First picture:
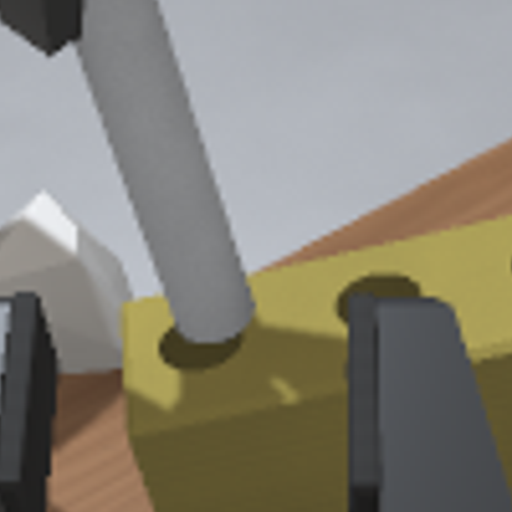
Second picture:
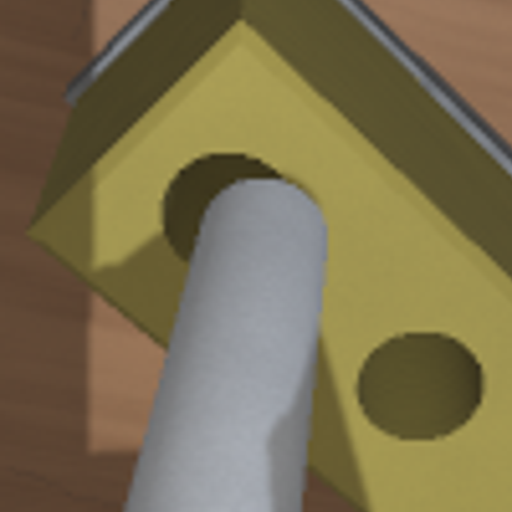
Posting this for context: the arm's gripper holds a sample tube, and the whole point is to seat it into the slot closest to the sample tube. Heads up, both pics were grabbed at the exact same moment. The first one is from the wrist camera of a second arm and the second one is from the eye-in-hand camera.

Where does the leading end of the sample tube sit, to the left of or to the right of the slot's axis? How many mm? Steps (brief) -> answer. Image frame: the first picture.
Leading end at [216, 317], slot at [201, 341]
Gap along the axis ≈ 2.6 mm
Pushed straight in, it lands at [219, 328]
Its miss has a component of 21.6 px to the right
Scale that way ≈ 5.59 px/mm
Offset = 21.6 / 5.59 = 3.9 mm
So: right, 3.9 mm

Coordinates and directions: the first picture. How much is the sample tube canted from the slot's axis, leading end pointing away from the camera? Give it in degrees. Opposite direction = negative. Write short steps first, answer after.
If it were straight, the sample tube would be seen about 51° from end-on
It's seen about 49° from end-on
Its tail end leans 51 - 49 = 2° nearer to the camera, so its leading end points further from the camera
So: 2

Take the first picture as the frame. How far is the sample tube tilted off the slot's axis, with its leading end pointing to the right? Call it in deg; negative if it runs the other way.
2
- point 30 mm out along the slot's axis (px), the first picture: [161, 209]
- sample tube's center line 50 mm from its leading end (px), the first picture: [140, 94]
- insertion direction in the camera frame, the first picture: [0.18, 0.80, 0.57]
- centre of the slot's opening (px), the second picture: [229, 216]
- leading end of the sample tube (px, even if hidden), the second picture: [265, 233]
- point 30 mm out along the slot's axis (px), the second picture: [216, 342]
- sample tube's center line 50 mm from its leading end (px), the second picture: [220, 480]
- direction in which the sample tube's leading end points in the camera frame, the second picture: [0.05, -0.52, 0.85]
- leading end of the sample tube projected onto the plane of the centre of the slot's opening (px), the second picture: [265, 224]
